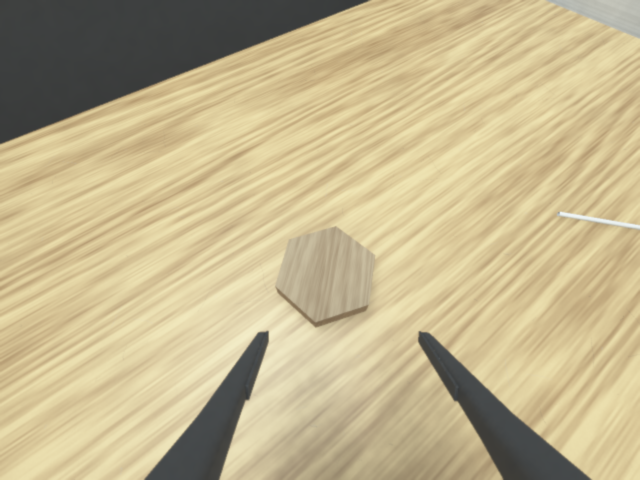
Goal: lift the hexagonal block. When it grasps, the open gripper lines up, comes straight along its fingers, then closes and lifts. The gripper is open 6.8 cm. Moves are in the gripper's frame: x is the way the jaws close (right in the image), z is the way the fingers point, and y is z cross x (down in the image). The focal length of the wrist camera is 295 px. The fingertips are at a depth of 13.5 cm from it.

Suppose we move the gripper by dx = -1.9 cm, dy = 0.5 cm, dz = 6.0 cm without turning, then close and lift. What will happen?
A finger hits the hexagonal block on the way in.

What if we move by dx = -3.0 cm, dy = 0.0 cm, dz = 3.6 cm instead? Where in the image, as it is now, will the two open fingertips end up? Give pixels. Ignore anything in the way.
(227, 304) and (345, 304)

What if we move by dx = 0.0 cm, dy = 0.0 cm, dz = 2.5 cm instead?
(277, 312) and (403, 313)
